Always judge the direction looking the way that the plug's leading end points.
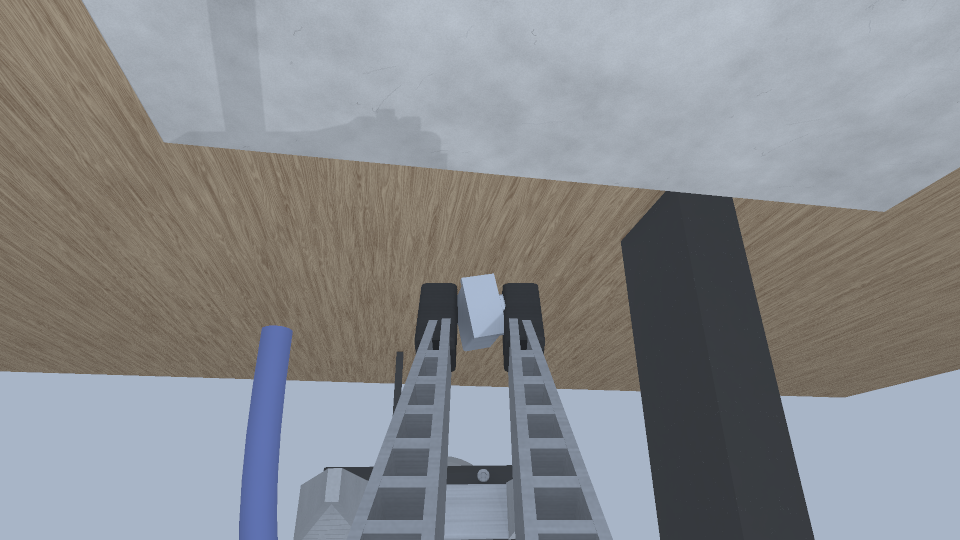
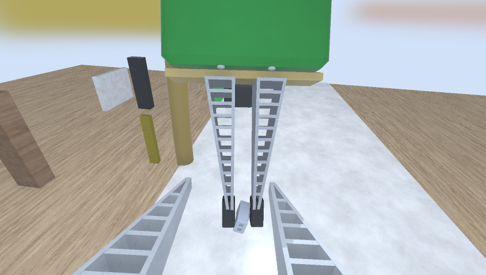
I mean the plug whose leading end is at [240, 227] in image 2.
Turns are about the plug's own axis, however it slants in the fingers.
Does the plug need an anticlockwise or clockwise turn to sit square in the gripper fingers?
clockwise

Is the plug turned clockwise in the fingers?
no
